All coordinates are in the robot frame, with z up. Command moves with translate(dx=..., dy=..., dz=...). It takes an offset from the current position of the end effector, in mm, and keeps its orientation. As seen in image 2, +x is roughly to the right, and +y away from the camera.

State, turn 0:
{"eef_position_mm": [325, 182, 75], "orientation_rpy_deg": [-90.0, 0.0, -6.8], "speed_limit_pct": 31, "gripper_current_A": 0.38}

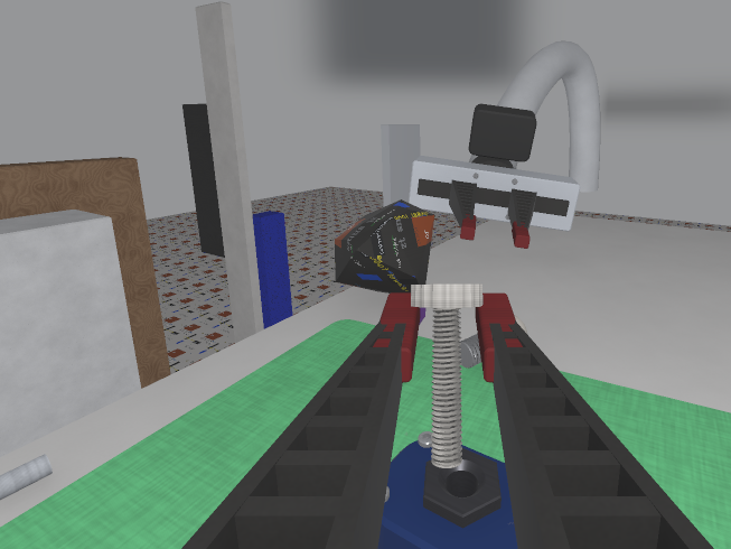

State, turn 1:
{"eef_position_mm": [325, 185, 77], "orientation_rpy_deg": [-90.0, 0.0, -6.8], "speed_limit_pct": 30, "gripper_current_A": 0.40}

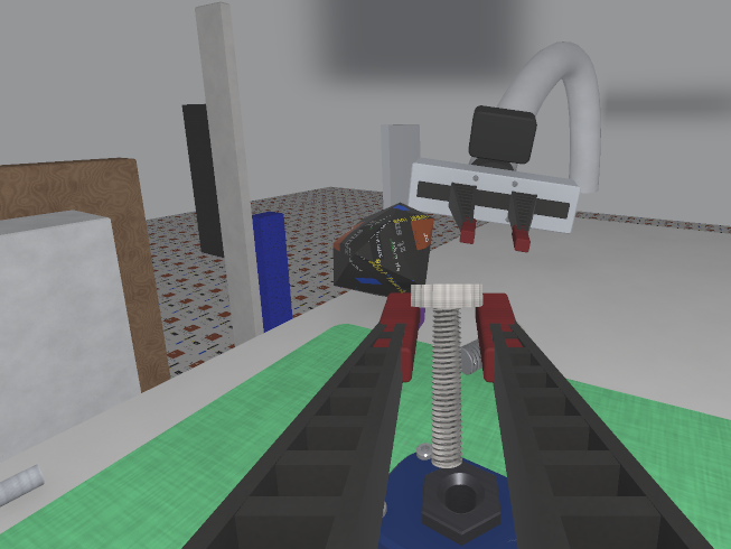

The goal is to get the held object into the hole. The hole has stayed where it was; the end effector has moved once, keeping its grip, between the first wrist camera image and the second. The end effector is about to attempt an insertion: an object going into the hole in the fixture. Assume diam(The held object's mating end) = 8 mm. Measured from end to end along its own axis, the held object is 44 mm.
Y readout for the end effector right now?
185
